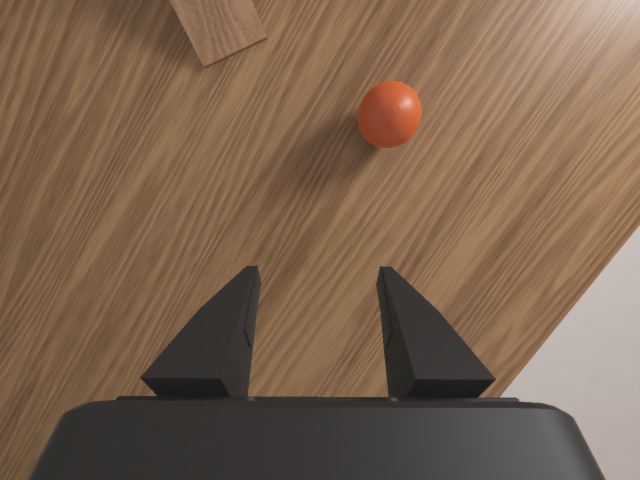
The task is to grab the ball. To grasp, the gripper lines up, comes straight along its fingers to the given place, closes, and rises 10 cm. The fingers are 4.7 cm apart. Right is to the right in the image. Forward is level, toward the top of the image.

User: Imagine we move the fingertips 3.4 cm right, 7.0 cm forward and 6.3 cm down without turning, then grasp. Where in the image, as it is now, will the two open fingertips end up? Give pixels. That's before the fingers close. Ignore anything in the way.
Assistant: (338, 121) and (423, 121)

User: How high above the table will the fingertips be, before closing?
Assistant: 2.1 cm

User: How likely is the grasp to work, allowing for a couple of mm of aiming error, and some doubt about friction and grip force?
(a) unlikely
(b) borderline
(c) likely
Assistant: c
